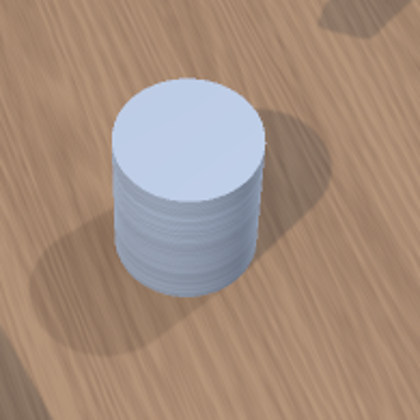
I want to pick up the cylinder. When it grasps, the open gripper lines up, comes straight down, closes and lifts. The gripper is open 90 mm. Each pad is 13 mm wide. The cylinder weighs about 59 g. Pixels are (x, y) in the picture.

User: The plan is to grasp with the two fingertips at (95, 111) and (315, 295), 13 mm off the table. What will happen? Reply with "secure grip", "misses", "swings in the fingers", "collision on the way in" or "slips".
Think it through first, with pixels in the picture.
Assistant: Way in: clear.
The fingers overlap it by 36 mm from their tips.
Width at the pads: 41 mm
Once gripped, the pads press on it head-on.
Weight: about 59 g
Center of mass: (187, 189), 6 mm horizontally from the middle of where it's gripped
The pads can hold that.
Answer: secure grip
